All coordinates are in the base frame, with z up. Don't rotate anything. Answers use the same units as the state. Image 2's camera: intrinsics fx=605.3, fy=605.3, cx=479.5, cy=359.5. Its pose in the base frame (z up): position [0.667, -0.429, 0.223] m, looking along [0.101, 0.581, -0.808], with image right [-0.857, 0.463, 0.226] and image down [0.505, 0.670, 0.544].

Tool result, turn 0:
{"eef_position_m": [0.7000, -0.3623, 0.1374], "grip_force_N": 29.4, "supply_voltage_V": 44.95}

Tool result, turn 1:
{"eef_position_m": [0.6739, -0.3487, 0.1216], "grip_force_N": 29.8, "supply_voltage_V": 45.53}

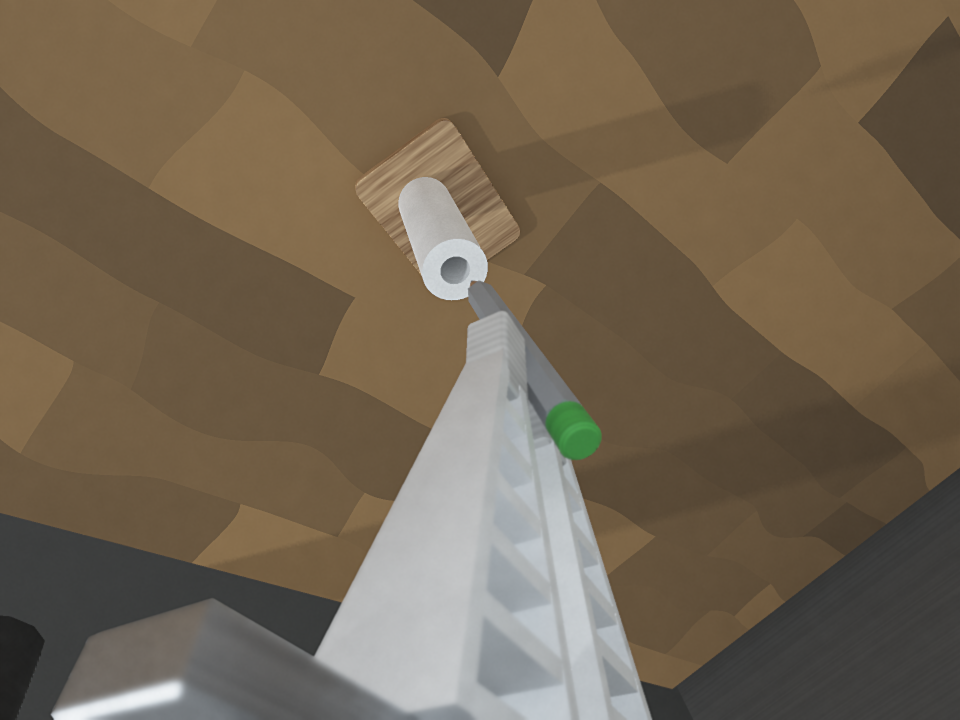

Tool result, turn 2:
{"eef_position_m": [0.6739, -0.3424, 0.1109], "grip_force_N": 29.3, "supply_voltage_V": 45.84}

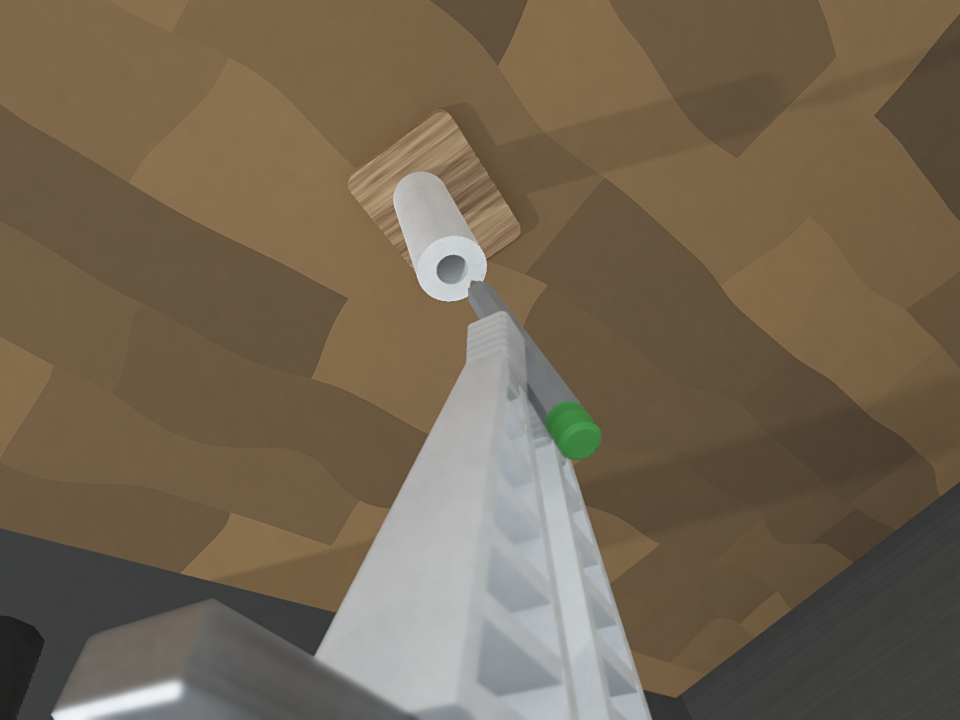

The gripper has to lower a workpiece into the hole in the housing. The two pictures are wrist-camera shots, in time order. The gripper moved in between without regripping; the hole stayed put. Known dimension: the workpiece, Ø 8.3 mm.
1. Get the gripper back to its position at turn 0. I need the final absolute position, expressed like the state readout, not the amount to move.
[0.7000, -0.3623, 0.1374]
